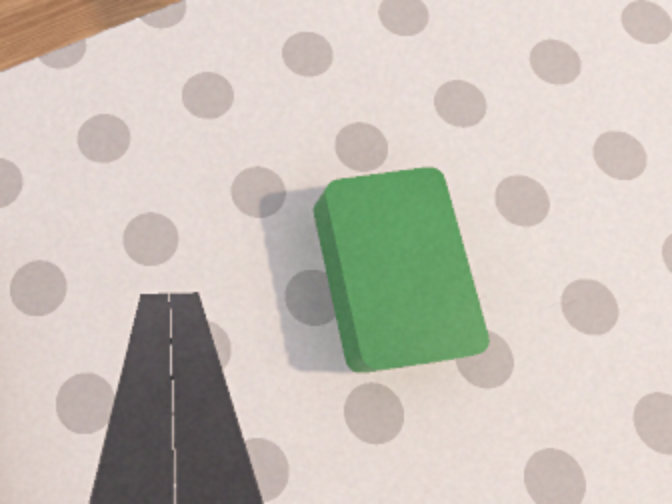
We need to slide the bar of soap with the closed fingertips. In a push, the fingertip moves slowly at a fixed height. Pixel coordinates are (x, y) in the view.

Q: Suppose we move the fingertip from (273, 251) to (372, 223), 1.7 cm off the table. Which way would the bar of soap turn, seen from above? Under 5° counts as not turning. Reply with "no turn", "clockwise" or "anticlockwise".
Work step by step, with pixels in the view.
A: In the view, it goes mostly right.
The center of mass is at (395, 270). Projected to the push's height, it's at (400, 266).
The push's line passes above the center of mass.
Pushing right, above the center of mass, turns it clockwise.
Answer: clockwise
